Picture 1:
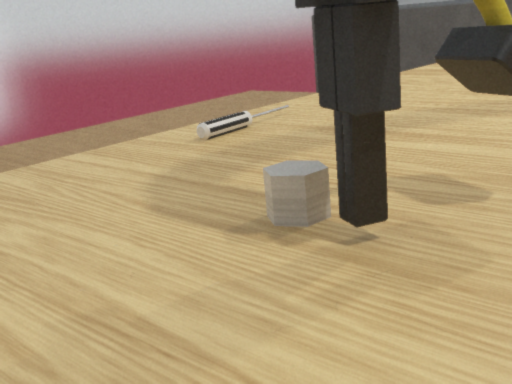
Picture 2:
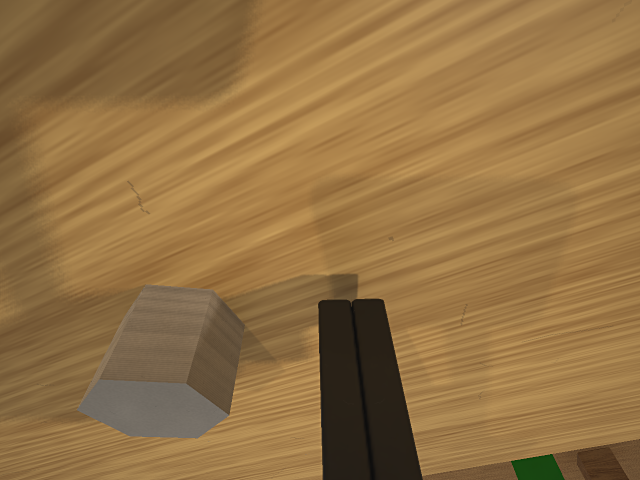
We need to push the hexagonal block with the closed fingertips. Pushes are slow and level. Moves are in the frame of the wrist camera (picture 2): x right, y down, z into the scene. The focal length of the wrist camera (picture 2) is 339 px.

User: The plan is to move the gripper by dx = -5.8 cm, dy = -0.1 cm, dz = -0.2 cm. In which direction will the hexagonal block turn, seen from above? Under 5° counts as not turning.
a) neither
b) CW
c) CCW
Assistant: c
